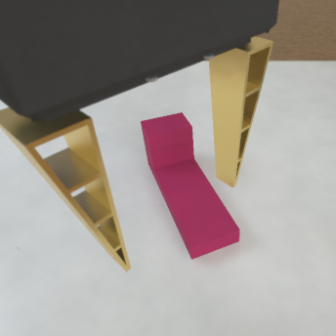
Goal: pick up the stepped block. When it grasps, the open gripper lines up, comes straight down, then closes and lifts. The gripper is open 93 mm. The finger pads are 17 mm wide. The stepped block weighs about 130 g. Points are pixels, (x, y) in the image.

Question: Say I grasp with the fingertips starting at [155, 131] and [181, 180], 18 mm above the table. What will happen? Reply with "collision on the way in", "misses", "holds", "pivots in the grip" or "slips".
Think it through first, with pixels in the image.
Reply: Way in: clear.
The fingers overlap it by 36 mm from their tips.
Width at the pads: 29 mm
Once gripped, the pads press on it head-on.
Weight: about 130 g
Center of mass: [180, 172], 33 mm horizontally from the middle of where it's gripped
The pads can hold that.
Answer: holds
